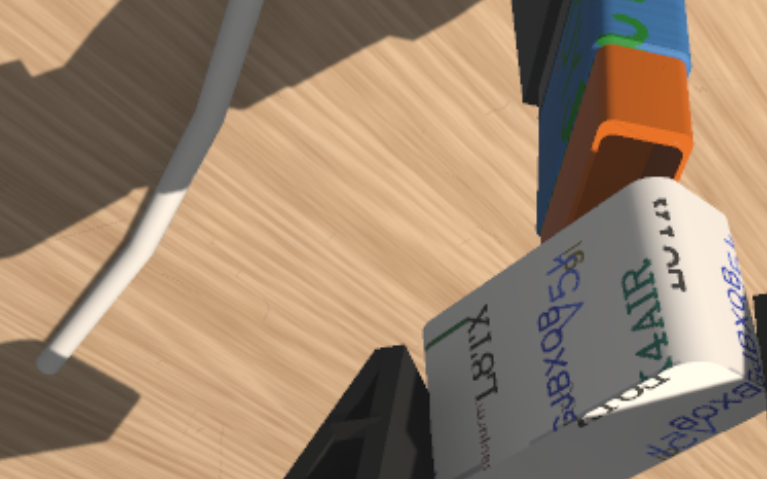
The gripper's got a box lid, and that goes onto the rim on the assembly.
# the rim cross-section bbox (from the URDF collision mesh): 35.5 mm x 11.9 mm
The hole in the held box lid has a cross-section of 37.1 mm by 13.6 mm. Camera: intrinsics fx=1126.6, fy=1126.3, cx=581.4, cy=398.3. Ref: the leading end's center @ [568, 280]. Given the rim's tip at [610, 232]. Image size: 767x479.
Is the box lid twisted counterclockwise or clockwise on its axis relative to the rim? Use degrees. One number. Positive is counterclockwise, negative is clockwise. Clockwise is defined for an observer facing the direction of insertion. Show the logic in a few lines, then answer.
Across its leading end, its midline runs from [457, 352] to [699, 195]
Matched to the rim, that would run from [532, 366] to [615, 169]
So it's rolled about 33° clockwise
=> -33
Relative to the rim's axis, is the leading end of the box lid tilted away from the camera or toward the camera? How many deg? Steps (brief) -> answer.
If it were straight, the box lid would be seen about 46° from end-on
It's seen about 55° from end-on
Its back end leans 55 - 46 = 9° away from the camera, so its leading end points toward the camera
=> toward, 9 degrees
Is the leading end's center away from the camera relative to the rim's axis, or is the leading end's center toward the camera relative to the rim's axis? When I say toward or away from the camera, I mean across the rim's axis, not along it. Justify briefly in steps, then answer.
Leading end at [568, 280], rim at [610, 232]
Gap along the axis ≈ 13.3 mm
Pushed straight on, it lands at [569, 204]
Its miss has a component of 28.0 px toward the camera
Scale that way ≈ 5.71 px/mm
Offset = 28.0 / 5.71 = 4.9 mm
=> toward
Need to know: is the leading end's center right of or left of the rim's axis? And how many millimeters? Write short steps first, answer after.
Leading end at [568, 280], rim at [610, 232]
Gap along the axis ≈ 13.3 mm
Pushed straight on, it lands at [569, 204]
Its miss has a component of 40.8 px left
Scale that way ≈ 7.71 px/mm
Offset = 40.8 / 7.71 = 5.3 mm
=> left, 5.3 mm
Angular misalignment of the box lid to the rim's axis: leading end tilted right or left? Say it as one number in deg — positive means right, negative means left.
-8
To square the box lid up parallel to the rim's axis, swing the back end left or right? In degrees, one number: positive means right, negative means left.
-8
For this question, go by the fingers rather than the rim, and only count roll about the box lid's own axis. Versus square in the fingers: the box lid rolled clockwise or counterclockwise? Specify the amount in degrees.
counterclockwise, 31 degrees
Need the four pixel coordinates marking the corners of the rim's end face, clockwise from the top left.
[602, 116], [697, 136], [617, 326], [536, 313]
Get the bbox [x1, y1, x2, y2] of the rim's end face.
[536, 116, 697, 326]
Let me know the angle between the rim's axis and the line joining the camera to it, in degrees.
44 degrees
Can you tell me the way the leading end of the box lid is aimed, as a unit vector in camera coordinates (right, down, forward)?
[-0.14, -0.86, 0.48]
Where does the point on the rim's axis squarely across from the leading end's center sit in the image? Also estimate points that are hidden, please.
[612, 307]
